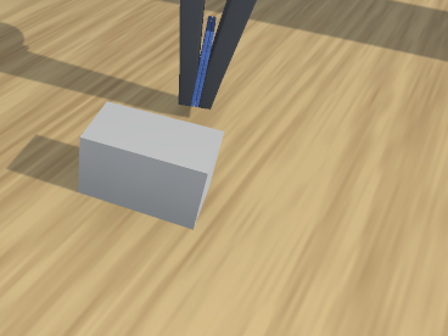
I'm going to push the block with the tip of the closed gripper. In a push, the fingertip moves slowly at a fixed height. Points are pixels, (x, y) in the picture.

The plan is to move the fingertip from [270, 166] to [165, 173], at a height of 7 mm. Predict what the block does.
It slides along with almost no turn.
